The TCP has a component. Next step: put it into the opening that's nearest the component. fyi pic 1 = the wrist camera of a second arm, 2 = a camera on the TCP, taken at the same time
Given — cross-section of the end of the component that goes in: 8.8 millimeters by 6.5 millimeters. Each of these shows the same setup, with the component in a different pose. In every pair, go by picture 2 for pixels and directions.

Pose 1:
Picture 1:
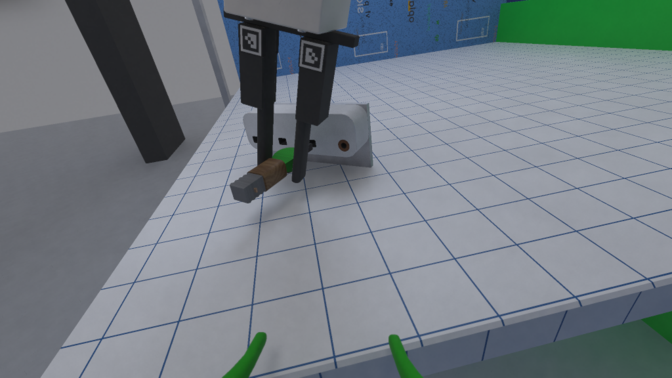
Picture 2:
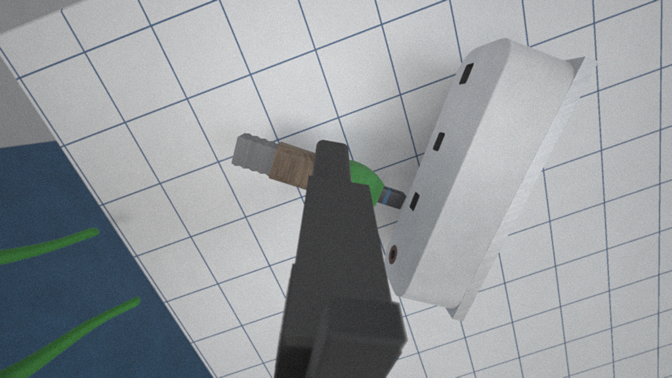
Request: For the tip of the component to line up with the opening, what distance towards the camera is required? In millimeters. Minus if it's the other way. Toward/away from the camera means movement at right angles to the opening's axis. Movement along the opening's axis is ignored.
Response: -0.2

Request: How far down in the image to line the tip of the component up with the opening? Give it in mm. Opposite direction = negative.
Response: -1.6

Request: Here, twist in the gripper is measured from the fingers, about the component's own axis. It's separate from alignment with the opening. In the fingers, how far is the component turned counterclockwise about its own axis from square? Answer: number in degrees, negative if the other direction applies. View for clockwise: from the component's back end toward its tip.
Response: +14.2

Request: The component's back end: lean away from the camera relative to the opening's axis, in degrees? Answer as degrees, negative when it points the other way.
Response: -0.5

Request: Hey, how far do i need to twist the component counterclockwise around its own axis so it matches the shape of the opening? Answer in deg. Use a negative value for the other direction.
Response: +3.1

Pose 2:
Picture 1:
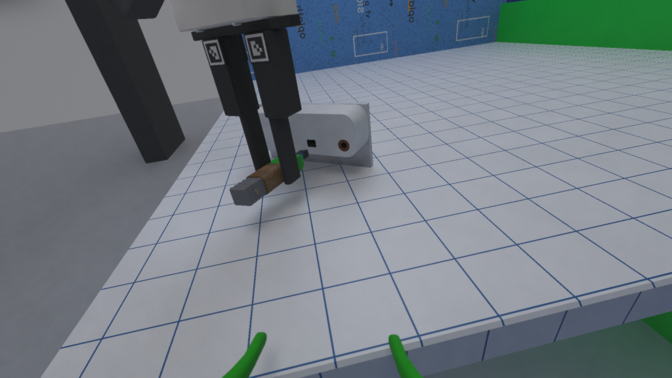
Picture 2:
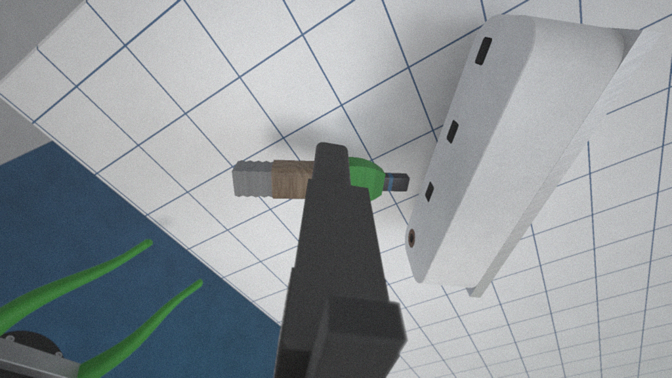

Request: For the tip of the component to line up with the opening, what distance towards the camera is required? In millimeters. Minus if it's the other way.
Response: +3.4

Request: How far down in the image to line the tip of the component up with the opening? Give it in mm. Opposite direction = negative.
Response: +3.8

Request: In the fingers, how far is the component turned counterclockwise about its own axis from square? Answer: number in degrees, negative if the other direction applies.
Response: +5.6

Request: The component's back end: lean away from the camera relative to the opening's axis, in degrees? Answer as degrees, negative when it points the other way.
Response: -1.8

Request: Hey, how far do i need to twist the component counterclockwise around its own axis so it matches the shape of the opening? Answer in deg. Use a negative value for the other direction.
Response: -5.2

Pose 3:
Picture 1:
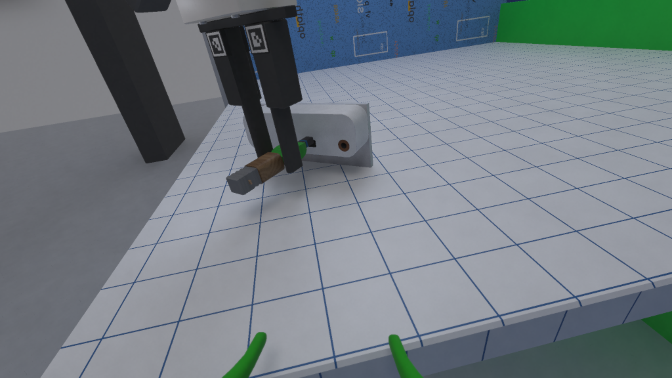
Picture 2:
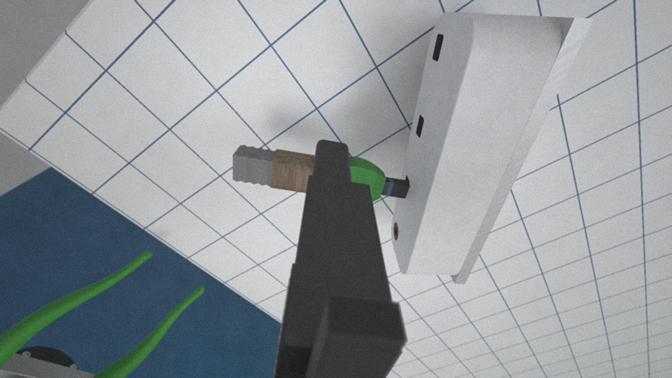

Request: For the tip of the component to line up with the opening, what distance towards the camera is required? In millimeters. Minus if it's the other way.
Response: -3.6

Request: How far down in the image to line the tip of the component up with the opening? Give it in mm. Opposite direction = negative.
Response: -2.3

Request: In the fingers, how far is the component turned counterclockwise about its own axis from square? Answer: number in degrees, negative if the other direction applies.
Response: +2.8

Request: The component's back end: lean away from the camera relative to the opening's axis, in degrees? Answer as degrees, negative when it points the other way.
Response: -3.0

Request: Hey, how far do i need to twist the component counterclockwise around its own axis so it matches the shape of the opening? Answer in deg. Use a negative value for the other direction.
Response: -2.8

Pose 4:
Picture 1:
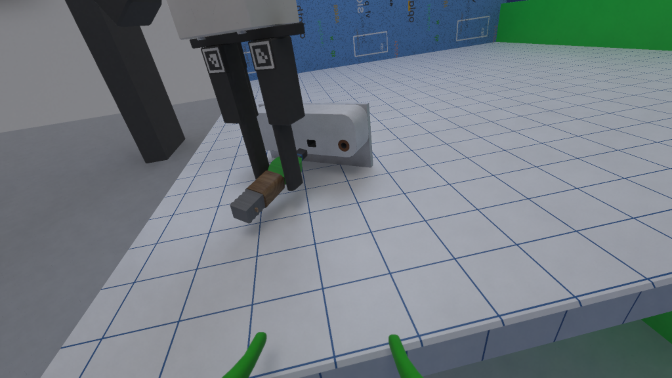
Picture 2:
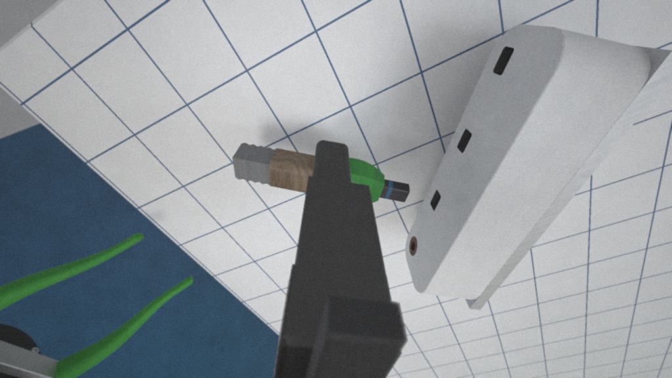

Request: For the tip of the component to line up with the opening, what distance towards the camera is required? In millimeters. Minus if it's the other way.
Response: +1.8

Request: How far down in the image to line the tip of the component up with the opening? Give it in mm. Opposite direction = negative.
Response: +1.3

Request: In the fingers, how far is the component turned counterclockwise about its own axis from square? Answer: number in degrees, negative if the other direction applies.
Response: -11.7

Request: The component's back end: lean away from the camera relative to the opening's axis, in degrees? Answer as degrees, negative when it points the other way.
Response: +5.2

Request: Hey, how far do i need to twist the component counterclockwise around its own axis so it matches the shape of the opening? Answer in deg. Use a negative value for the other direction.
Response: +11.7

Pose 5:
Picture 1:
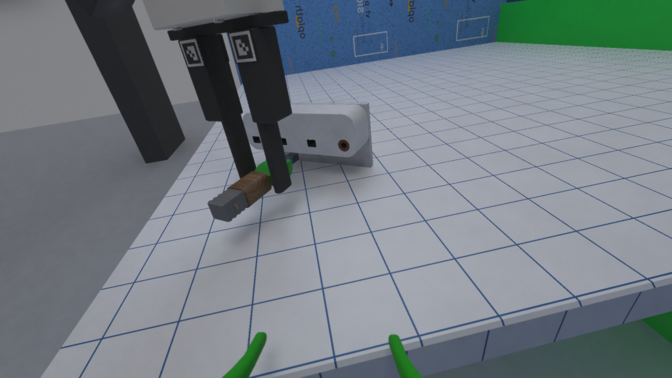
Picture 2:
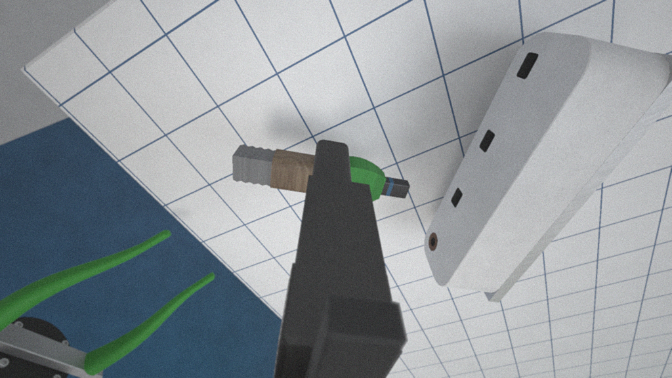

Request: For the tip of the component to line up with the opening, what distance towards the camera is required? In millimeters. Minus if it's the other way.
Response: 0.0

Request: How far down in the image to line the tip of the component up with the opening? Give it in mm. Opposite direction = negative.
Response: 0.0

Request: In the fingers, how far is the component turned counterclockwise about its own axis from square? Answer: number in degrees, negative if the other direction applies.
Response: 0.0

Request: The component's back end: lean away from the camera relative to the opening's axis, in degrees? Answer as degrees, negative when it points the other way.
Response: 0.0

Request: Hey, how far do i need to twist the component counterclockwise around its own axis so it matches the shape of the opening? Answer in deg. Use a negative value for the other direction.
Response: 0.0
